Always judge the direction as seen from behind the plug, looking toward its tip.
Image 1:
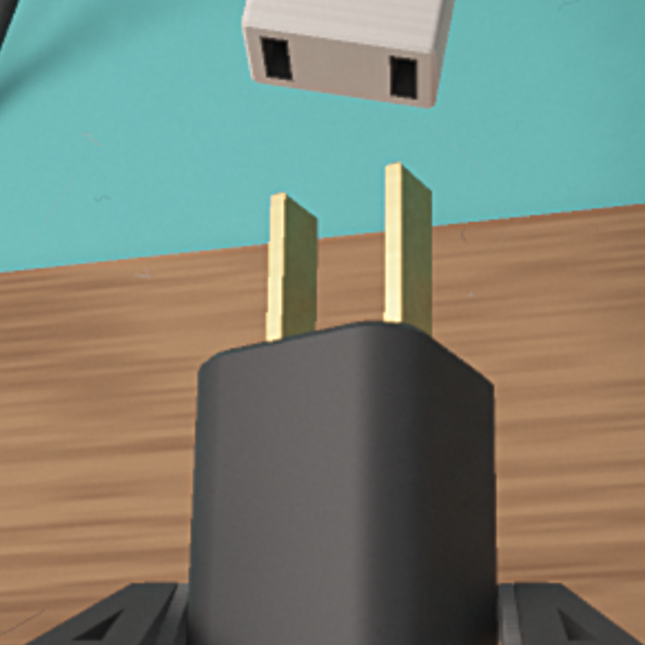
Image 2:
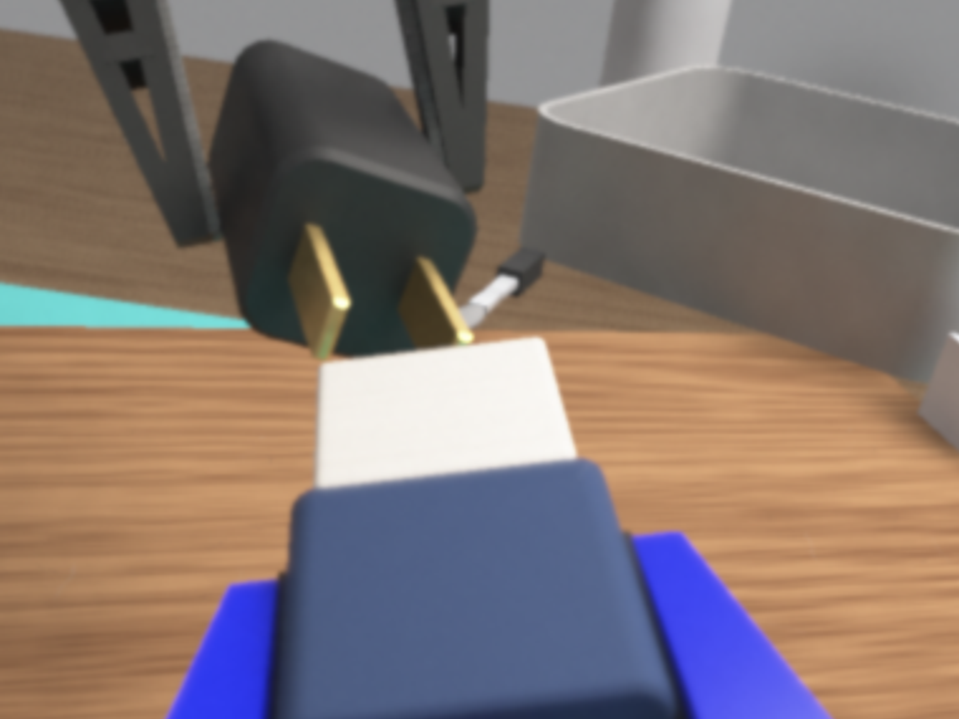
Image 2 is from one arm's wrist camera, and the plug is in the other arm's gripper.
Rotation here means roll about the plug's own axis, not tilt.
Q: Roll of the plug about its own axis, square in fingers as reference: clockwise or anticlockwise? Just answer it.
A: Anticlockwise

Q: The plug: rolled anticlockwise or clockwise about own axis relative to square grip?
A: Anticlockwise
